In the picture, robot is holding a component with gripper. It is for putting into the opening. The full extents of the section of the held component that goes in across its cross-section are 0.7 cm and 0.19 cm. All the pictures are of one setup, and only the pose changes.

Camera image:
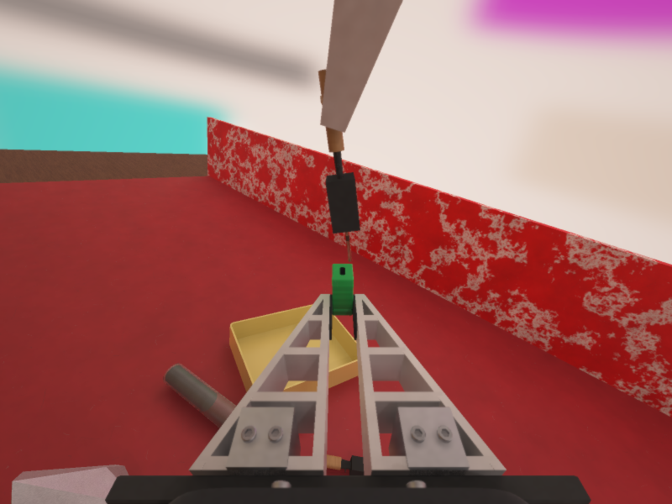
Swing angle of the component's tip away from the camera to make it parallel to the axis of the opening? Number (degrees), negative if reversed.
+1
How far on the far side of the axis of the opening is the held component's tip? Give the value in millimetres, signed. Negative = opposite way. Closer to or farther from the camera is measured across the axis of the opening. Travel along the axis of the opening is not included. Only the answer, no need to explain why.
-1
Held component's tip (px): (350, 258)
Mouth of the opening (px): (342, 271)

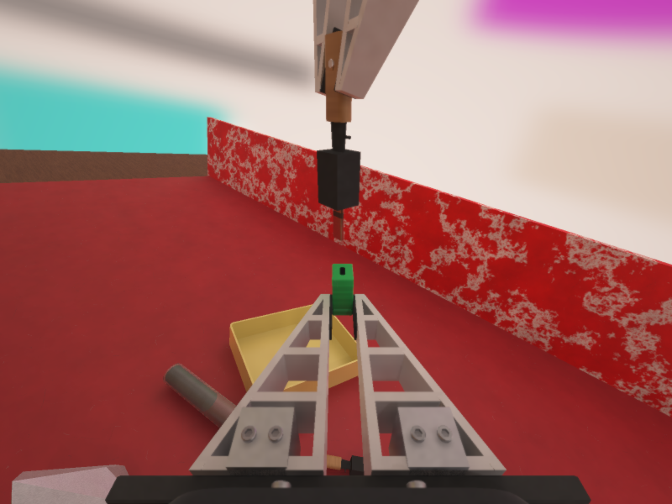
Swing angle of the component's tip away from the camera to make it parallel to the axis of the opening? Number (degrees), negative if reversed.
0
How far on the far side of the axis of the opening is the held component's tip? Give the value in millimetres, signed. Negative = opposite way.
+1
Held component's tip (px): (338, 238)
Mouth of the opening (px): (342, 271)

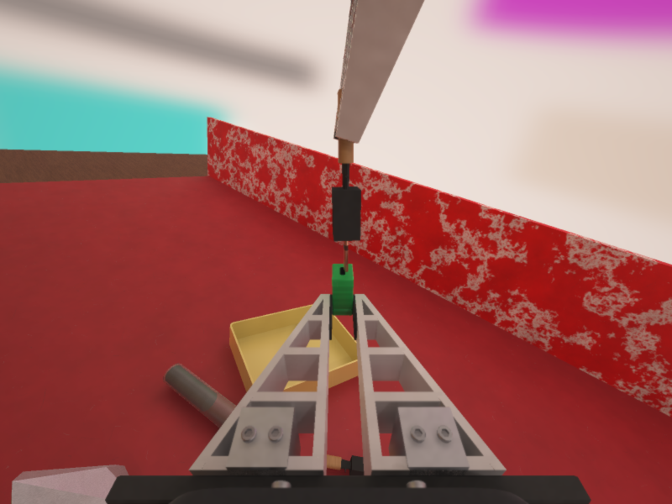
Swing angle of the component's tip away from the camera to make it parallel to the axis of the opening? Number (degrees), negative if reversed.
+8
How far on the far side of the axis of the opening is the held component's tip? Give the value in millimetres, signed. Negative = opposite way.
-1
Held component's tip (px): (345, 269)
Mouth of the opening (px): (342, 271)

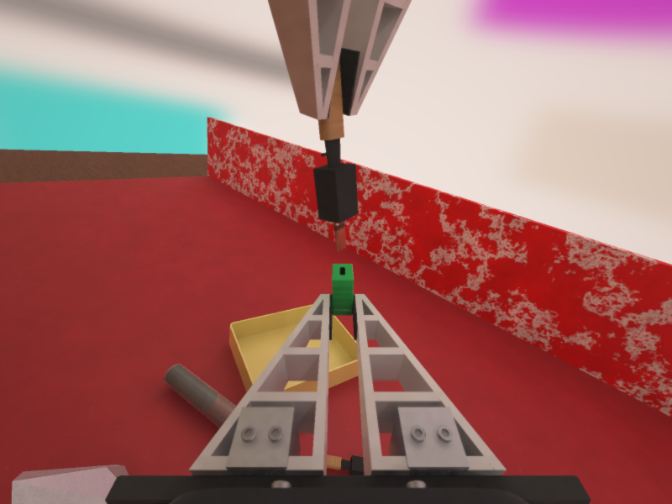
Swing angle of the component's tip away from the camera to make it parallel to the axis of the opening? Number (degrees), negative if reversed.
+1
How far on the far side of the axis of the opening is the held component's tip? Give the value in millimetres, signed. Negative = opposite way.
+1
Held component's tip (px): (341, 249)
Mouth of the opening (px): (342, 271)

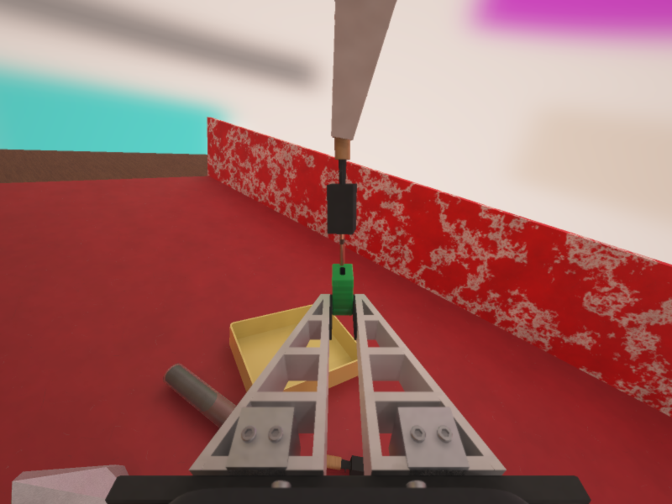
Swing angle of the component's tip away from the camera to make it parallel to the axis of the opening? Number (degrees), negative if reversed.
+12
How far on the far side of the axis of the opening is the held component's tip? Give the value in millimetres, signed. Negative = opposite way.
+3
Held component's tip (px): (342, 263)
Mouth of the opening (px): (342, 271)

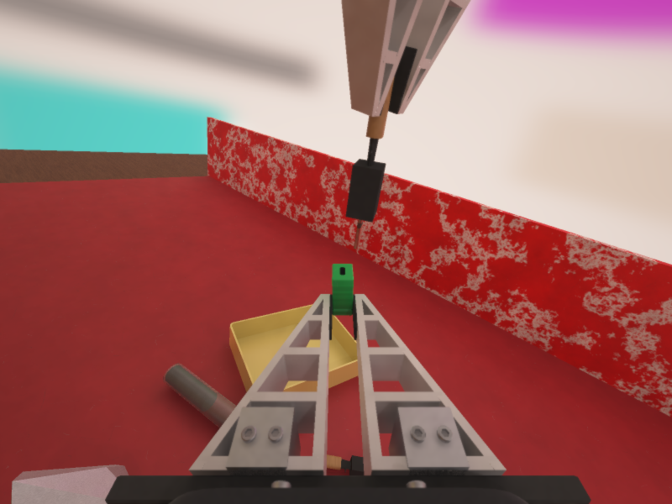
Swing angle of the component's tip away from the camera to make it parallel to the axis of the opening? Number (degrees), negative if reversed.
-2
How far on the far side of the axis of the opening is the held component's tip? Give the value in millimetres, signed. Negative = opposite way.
+3
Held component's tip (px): (356, 245)
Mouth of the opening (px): (342, 271)

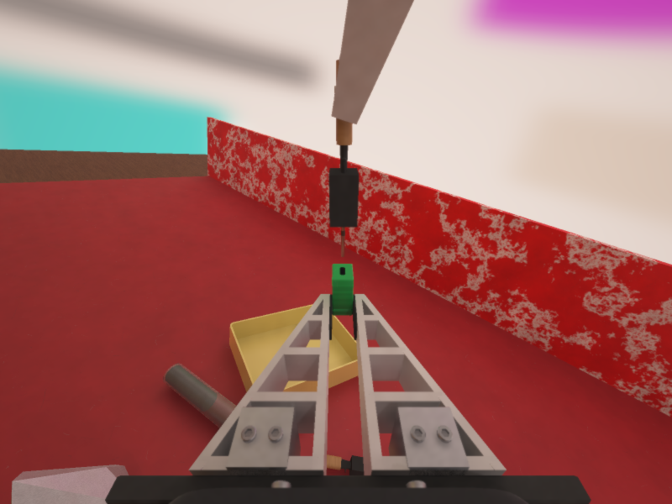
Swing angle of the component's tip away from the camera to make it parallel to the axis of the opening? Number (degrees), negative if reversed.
0
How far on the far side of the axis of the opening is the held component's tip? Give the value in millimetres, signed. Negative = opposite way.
0
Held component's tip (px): (342, 253)
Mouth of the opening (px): (342, 271)

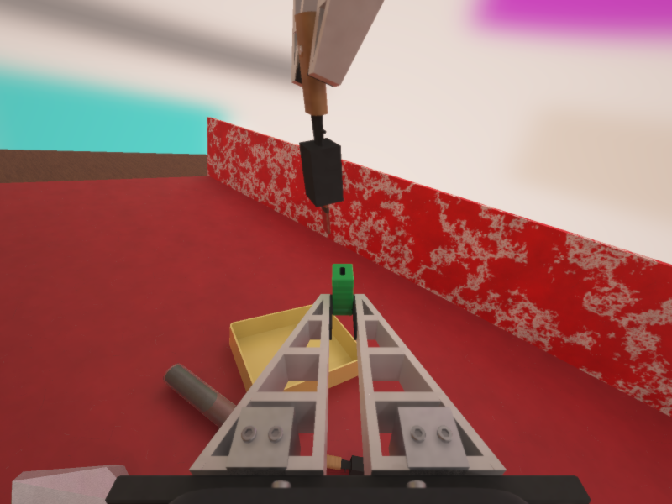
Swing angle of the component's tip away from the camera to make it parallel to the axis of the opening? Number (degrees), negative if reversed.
-8
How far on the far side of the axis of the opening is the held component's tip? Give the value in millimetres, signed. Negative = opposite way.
0
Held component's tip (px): (327, 231)
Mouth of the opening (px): (342, 271)
